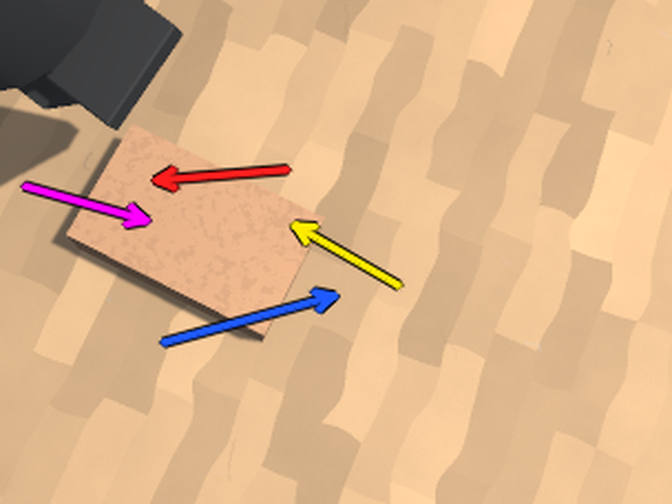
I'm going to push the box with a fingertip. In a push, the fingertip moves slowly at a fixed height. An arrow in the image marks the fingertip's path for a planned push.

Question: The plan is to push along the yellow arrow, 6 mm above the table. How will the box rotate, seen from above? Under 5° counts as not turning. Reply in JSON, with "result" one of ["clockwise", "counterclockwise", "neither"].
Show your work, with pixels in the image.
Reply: The push goes from (398, 285) to (295, 225).
In the image, it goes mostly left.
The center of mass is at (197, 233).
The push's line passes above the center of mass.
Pushing left, above the center of mass, turns it counterclockwise.
Answer: {"result": "counterclockwise"}
